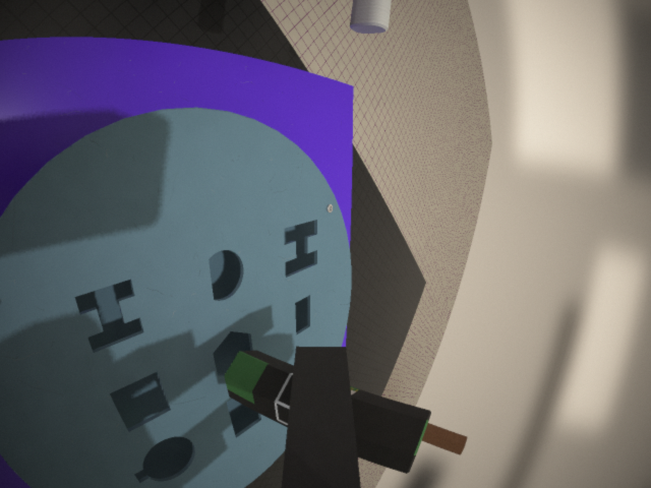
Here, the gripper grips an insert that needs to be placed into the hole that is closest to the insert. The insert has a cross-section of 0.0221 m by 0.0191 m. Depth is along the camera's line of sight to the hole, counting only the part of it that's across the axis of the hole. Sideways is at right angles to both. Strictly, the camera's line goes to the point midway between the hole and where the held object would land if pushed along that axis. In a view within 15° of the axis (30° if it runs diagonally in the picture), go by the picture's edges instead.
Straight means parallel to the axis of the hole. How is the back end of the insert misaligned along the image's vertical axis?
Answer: Tilted up
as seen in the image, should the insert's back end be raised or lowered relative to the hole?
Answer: it should be lowered.
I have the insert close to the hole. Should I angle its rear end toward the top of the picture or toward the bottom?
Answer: Bottom
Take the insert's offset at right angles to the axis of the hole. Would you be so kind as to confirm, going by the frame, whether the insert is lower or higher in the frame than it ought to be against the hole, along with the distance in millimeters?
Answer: Lower, 4 mm
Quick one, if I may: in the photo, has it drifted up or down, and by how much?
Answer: Down, 4 mm
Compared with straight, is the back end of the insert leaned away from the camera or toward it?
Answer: Away from the camera
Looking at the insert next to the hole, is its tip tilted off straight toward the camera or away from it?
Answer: Its tip is tilted off toward the camera.
